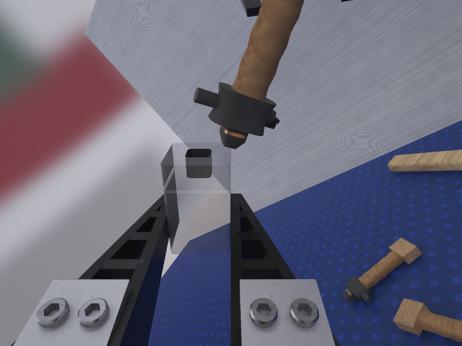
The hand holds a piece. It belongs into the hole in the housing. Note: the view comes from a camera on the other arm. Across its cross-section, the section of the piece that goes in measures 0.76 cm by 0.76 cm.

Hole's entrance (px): (198, 152)
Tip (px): (228, 145)
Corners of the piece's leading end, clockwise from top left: (220, 140), (233, 143), (236, 149), (223, 146)
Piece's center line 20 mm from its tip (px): (251, 84)
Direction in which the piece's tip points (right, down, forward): [-0.34, 0.84, 0.42]
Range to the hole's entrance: 9.1 cm
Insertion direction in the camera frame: [0.00, 0.90, 0.43]
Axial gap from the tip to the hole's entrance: 2 mm
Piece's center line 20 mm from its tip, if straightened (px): (228, 80)
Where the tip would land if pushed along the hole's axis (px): (228, 151)
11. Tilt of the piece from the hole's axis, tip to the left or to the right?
Left
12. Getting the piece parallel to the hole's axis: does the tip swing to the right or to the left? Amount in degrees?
Right, 20.0°
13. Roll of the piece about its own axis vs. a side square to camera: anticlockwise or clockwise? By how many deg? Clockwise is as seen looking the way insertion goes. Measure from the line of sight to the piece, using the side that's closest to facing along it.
Anticlockwise, 21.9°
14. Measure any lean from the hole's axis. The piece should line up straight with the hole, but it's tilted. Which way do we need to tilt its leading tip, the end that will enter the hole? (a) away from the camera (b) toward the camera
b
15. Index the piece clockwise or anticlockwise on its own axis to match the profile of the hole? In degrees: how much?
Clockwise, 15.4°
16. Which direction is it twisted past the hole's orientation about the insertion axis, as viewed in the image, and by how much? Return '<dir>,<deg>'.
counterclockwise,15.4
